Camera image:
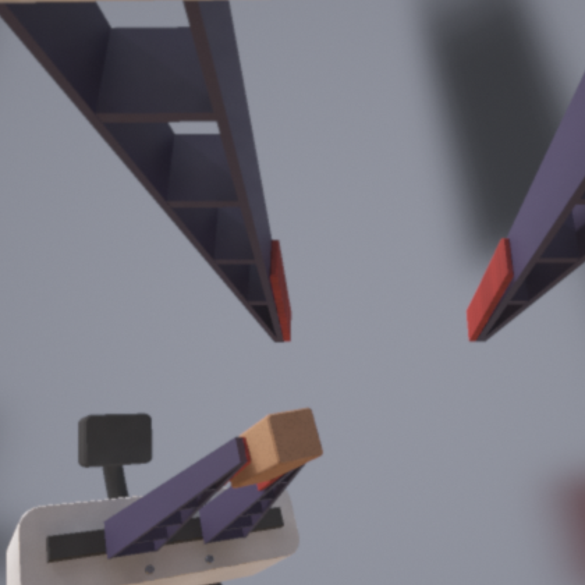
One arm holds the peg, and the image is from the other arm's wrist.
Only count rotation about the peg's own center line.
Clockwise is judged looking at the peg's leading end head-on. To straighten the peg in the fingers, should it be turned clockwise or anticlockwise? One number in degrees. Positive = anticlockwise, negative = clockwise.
-6
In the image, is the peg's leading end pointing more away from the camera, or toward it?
toward
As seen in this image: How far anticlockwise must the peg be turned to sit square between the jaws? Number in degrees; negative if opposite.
-6
